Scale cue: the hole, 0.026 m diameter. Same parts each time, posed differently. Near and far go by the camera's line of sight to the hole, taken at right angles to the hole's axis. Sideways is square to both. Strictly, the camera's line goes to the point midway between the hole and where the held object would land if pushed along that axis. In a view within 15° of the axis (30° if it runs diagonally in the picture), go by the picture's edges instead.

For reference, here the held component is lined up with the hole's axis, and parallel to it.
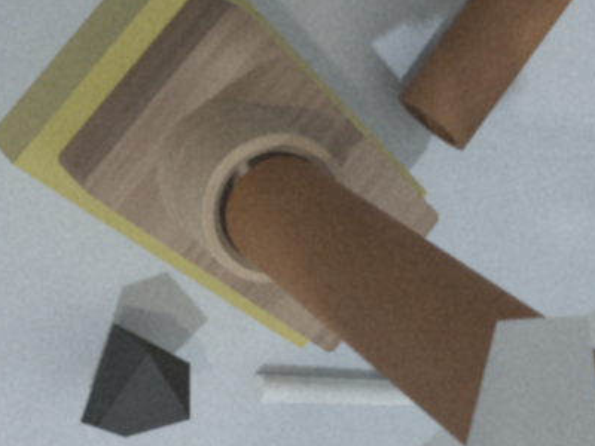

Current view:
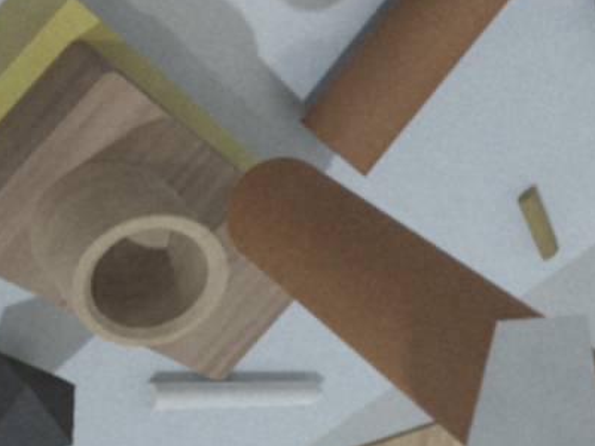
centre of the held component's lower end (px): [282, 213]
